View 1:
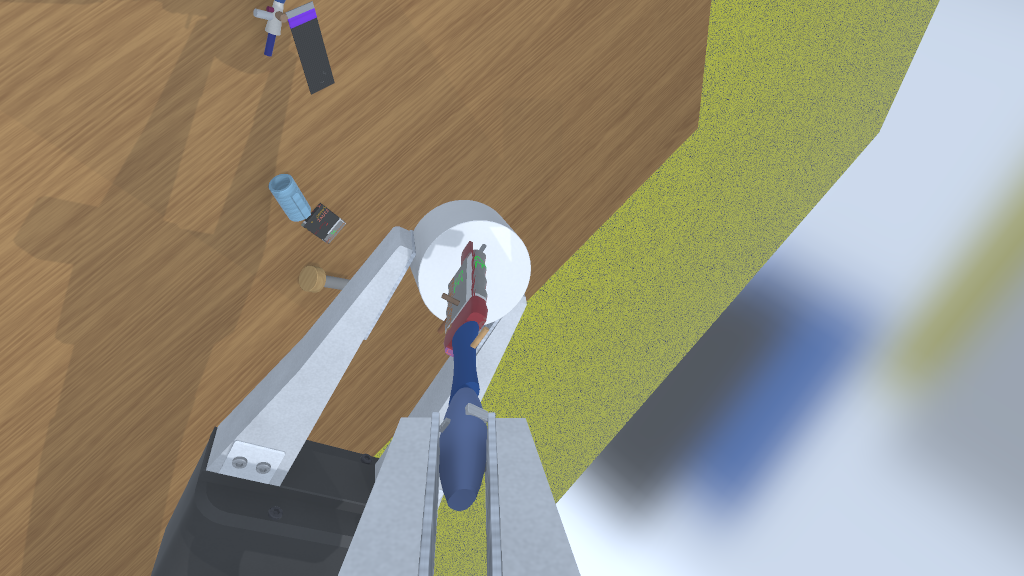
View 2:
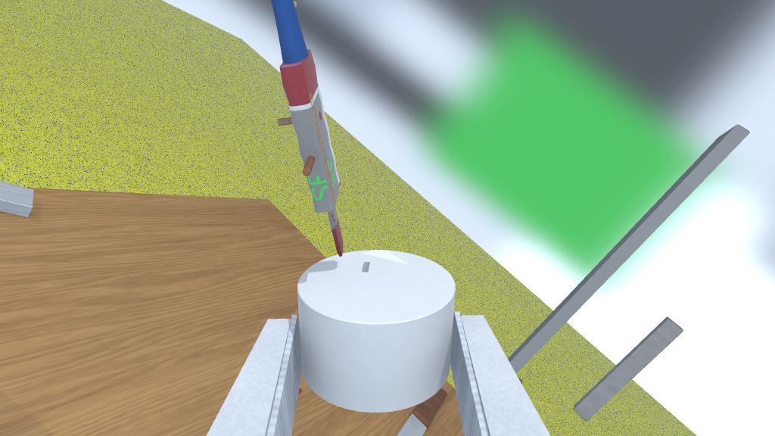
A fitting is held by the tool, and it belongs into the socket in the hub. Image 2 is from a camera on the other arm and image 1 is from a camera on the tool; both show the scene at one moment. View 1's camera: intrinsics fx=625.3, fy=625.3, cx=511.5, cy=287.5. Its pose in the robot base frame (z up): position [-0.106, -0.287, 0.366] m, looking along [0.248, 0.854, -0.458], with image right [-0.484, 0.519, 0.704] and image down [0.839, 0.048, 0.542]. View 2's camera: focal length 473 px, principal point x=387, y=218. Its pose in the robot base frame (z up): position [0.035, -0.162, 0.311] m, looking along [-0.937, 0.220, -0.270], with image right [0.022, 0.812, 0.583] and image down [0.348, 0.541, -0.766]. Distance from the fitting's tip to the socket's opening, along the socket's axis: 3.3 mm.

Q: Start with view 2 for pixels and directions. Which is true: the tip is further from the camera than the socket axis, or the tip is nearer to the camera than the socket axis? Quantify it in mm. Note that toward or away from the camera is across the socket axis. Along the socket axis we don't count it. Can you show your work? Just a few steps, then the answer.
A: View 2: tip at x=341, y=252, socket at x=366, y=266
View 1: tip at x=467, y=246, socket at x=480, y=252
Let g be the gap along the axis, d the offset away from view 2's camera, and s the offset to the right in view 2
s ≈ -5.7 mm
In view 2 it looks 3.5 mm out along the axis: 0.9 g + 0.43 d + 0.01 s = 3.5
In view 1 it looks -2.0 mm across the axis (right is positive): 0.84 d + 0.54 s = -2.0
Solving: g = 3.3 mm, d = 1.3 mm
So: Further, 1.3 mm

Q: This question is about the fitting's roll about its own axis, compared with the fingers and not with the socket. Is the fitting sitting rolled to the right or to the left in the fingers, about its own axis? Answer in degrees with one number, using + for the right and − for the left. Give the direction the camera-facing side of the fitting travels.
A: -30

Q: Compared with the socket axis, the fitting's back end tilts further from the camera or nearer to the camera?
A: Nearer
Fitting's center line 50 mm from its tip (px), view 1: x=465, y=350
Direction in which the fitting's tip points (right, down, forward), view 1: [-0.05, -0.51, 0.86]
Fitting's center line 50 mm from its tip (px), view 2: x=288, y=26
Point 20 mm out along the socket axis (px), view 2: x=365, y=184
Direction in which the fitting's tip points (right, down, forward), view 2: [0.14, 0.85, 0.52]
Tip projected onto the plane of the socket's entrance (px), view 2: x=341, y=265
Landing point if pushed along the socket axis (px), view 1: x=464, y=241

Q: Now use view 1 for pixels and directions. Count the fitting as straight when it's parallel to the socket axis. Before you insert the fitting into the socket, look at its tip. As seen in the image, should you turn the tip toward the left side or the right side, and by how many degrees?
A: The left side, 14 degrees

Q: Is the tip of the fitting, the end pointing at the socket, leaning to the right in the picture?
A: Yes
